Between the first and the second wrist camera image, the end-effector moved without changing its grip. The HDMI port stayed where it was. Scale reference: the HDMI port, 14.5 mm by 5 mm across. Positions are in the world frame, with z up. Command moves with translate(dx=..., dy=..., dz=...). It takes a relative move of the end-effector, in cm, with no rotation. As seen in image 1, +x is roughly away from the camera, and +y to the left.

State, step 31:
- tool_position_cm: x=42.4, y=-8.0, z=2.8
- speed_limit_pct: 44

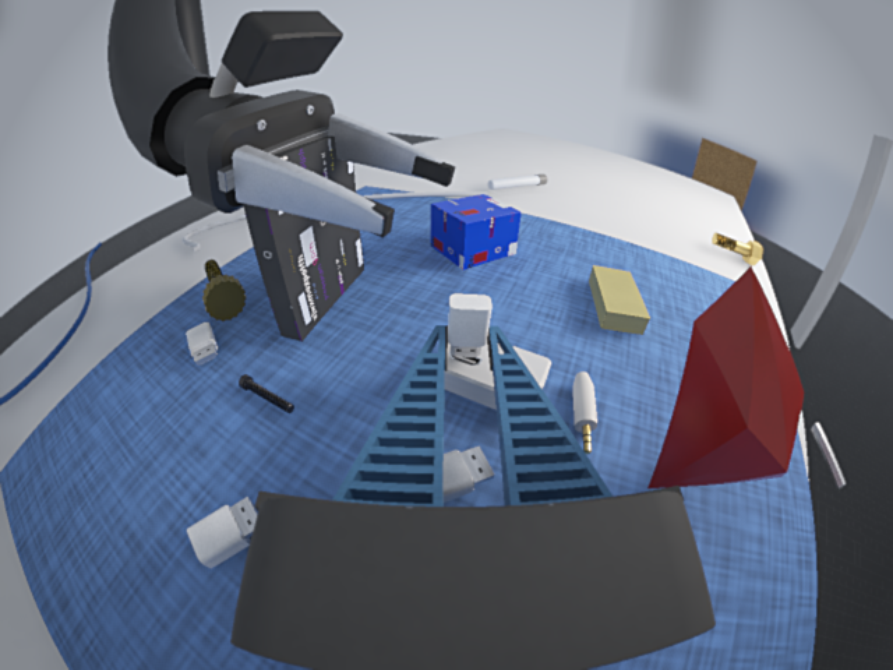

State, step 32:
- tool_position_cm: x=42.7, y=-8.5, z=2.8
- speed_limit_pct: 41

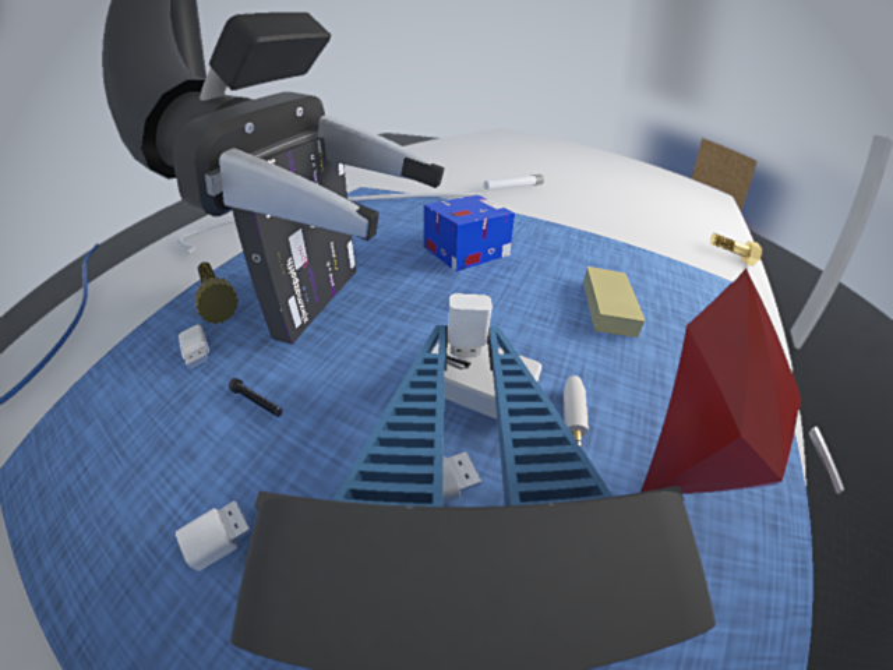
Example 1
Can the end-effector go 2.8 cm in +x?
translate(dx=2.8, dy=0.0, dz=0.0)

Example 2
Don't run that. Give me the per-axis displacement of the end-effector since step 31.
x=0.3, y=-0.5, z=0.0

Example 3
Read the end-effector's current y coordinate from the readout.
-8.5
